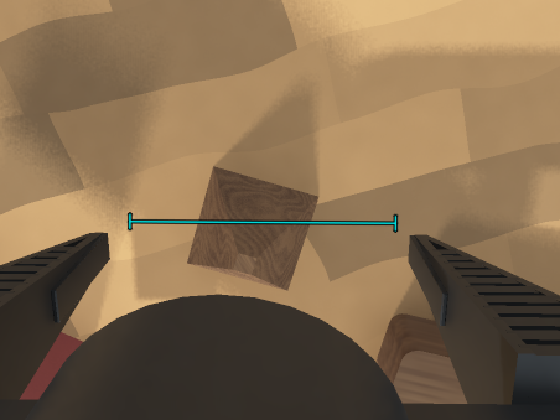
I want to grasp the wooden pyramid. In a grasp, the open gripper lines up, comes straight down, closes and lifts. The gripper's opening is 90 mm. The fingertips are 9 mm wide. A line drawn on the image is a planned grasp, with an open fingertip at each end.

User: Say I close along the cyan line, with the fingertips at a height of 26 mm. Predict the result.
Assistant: The fingers miss it, and close on air.
